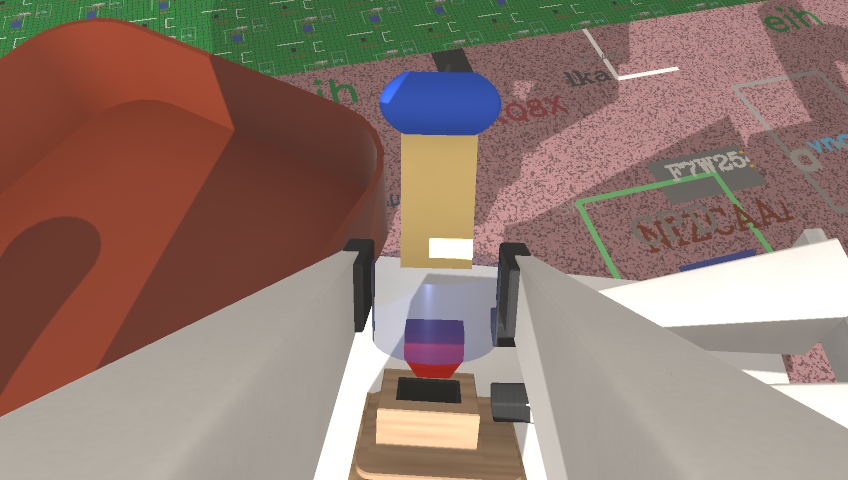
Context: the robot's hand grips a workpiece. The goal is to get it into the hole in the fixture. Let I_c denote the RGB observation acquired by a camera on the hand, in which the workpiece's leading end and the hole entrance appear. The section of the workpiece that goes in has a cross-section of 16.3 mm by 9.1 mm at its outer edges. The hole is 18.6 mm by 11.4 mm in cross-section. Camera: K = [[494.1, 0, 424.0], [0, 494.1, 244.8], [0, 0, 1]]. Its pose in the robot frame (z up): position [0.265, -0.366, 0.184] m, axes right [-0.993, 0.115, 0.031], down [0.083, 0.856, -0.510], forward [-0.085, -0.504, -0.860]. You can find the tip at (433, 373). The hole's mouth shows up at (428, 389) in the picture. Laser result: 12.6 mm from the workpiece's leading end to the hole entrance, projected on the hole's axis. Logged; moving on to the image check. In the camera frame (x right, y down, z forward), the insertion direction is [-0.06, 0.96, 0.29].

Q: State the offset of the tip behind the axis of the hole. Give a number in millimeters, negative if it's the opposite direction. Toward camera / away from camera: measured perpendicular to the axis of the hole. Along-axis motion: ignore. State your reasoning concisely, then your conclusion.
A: Tip at (433, 373), hole at (428, 389)
Gap along the axis ≈ 12.6 mm
Pushed straight in, it lands at (430, 410)
Its miss has a component of 20.7 px toward the viewer
Scale that way ≈ 1.92 px/mm
Offset = 20.7 / 1.92 = 10.8 mm
Answer: -10.8

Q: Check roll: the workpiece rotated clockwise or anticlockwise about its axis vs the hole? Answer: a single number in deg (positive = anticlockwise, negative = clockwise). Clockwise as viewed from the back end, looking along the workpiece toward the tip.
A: -1

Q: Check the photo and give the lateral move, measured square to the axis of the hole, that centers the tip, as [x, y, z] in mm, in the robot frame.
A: [-0.7, -7.9, -7.3]

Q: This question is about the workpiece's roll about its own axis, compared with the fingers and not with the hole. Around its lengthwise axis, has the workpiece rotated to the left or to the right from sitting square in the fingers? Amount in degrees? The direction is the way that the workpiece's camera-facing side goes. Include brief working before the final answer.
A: Across its tip, its midline runs from (417, 372) to (449, 373)
Square in the fingers, that would run from (417, 372) to (449, 373)
So it's rolled about 0°
Answer: 0 deg

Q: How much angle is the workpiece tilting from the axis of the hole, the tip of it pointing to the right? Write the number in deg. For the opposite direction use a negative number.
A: 2

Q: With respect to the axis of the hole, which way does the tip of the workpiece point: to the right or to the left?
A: right

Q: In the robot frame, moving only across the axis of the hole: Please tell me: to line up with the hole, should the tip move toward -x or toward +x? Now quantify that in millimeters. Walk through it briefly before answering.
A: Move to the right ≈ -1.0 mm, along [-0.98, 0.19, 0.02]
Move away from the viewer ≈ 10.8 mm, along [-0.16, -0.72, -0.67]
x: -1.0 × -0.98 + 10.8 × -0.16 = -0.7 mm
Answer: -x, 0.7 mm

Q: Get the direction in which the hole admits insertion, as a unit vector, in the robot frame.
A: [0.11, 0.67, -0.74]
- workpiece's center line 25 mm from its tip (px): (435, 292)
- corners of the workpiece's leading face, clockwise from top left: (417, 367), (449, 368), (449, 378), (417, 377)
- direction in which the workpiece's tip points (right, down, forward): [-0.02, 0.96, 0.29]
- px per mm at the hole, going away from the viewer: 1.8
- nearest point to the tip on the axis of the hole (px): (431, 354)
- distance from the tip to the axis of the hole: 10.8 mm
